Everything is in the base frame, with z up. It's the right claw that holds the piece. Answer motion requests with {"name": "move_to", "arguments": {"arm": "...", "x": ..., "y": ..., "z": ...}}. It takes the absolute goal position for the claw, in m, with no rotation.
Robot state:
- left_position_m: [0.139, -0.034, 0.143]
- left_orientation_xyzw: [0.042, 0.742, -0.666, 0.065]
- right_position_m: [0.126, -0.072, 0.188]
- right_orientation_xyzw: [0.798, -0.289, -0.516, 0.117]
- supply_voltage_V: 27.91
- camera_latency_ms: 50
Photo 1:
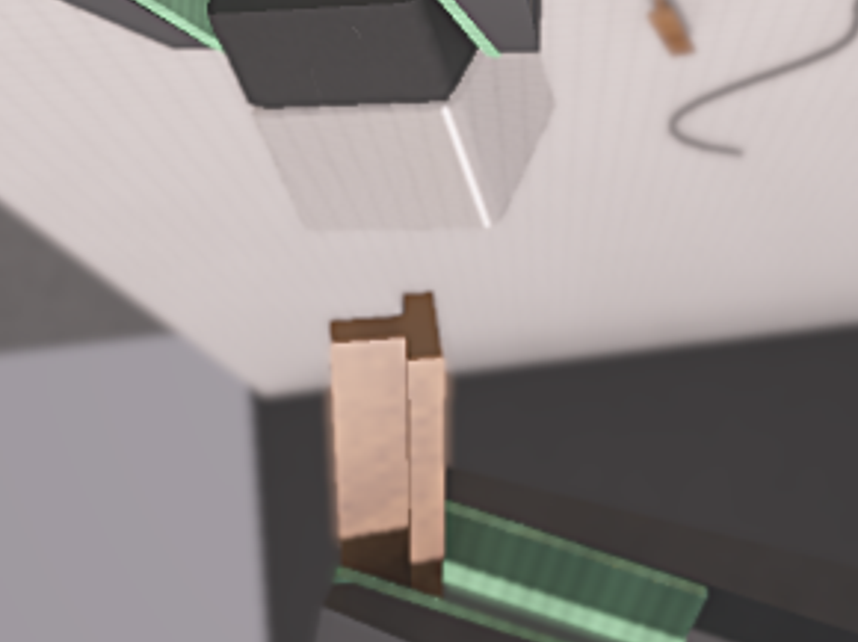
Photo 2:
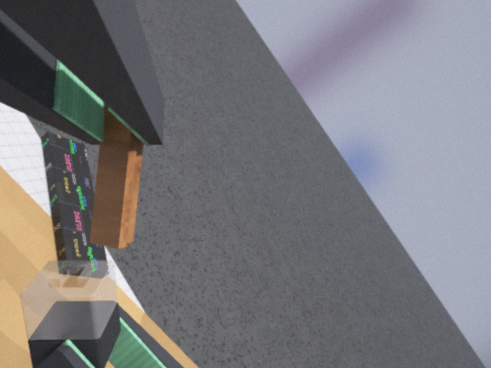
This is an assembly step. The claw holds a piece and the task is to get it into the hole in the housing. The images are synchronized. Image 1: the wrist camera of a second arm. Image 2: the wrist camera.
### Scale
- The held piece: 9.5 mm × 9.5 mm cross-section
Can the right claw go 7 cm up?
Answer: {"name": "move_to", "arguments": {"arm": "right", "x": 0.126, "y": -0.072, "z": 0.258}}
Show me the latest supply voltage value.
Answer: 27.91 V
